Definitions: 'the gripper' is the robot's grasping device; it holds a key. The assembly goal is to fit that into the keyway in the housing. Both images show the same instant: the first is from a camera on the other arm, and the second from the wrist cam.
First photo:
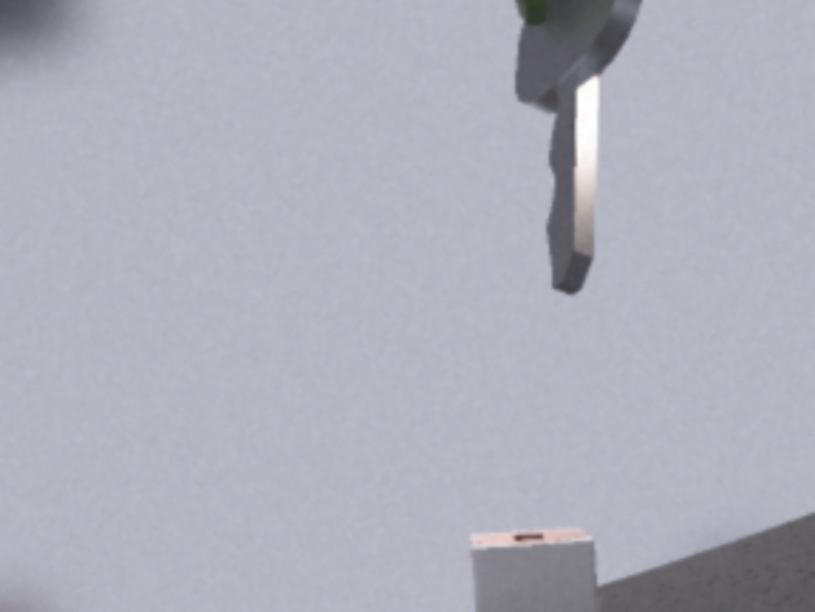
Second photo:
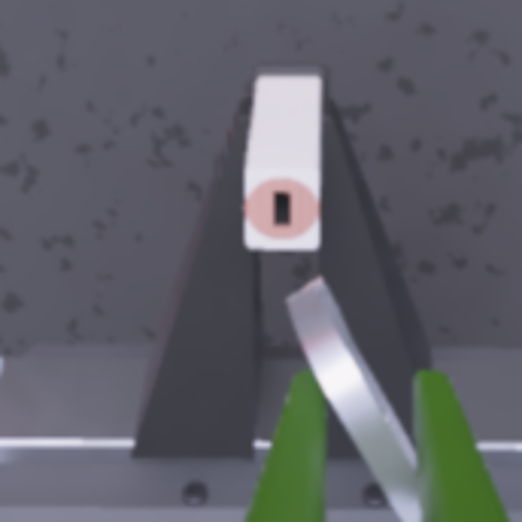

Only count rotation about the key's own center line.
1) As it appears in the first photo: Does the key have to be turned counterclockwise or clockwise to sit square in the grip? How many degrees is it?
30° counterclockwise
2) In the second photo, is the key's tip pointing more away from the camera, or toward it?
away
